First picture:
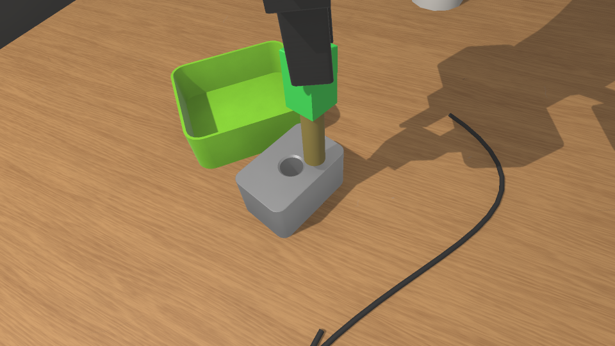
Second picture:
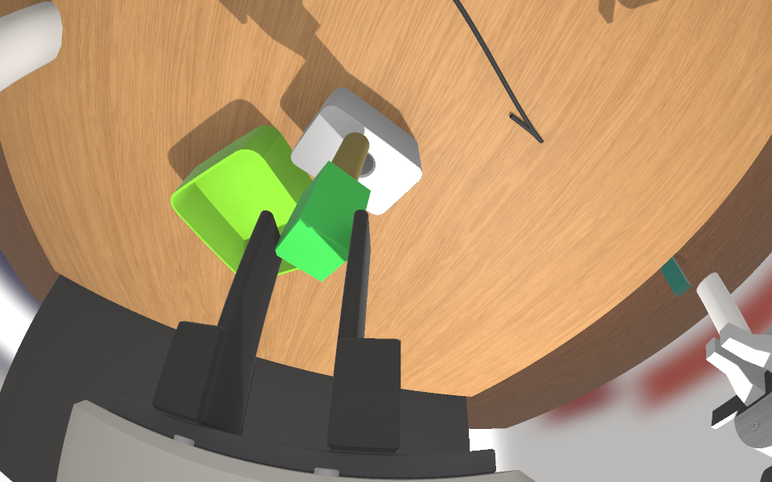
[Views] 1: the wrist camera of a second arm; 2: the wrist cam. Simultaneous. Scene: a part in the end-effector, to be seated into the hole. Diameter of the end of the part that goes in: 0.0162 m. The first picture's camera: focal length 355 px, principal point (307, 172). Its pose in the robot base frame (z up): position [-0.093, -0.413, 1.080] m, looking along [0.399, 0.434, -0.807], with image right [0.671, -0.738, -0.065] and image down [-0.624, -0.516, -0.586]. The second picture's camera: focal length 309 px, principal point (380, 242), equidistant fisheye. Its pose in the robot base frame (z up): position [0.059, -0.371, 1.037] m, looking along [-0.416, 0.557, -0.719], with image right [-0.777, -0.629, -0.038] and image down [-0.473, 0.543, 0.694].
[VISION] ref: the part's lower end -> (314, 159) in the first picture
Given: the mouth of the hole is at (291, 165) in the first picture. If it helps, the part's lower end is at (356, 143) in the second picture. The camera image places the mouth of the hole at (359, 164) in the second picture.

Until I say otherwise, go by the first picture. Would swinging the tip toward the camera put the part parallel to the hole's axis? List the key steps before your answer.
If it were straight, the part would be seen about 38° from end-on
It's seen about 43° from end-on
Its tail end leans 43 - 38 = 5° away from the camera, so its tip points toward the camera
So: No

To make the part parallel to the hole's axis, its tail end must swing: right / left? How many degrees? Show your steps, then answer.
Tip at (314, 159)
50 mm back along its center line: (311, 107)
If it were straight, that would be at (310, 112)
The difference has a component of 1.5 px right
At about 1.55 px/mm, that's 1.5 / 1.55 = 1.0 mm
Its tail end leans asin(1.0 / 50) = 1° that way, so its tip points left
So: 1° left

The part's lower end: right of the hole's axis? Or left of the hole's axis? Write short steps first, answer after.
Tip at (314, 159), hole at (291, 165)
Gap along the axis ≈ 6.9 mm
Pushed straight in, it lands at (315, 165)
Its miss has a component of 23.6 px right
Scale that way ≈ 1.29 px/mm
Offset = 23.6 / 1.29 = 18.3 mm
So: Right

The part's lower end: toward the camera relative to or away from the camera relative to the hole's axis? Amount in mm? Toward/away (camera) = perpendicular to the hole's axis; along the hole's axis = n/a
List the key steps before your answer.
The first picture: tip at (314, 159), hole at (291, 165)
The second picture: tip at (356, 143), hole at (359, 164)
Let g be the gap along the axis, d the offset away from the first picture's camera, and s the offset to the right in the first picture
s ≈ 18.3 mm
In the first picture it looks 1.2 mm out along the axis: 0.61 g + 0.79 d - 0.04 s = 1.2
In the second picture it looks -3.9 mm across the axis (right is positive): -0.93 d - 0.36 s = -3.9
Solving: g = 6.9 mm, d = -2.9 mm
So: 2.9 mm toward

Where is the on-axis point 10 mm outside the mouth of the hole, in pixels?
(290, 157)

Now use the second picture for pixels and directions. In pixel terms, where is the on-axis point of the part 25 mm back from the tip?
(347, 163)

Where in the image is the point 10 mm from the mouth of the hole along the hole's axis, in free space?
(357, 172)

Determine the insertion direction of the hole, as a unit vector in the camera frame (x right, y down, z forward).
[0.04, -0.69, 0.72]

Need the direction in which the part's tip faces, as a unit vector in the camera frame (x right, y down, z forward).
[0.12, -0.69, 0.72]

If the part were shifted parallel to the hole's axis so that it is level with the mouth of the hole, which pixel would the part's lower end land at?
(357, 138)
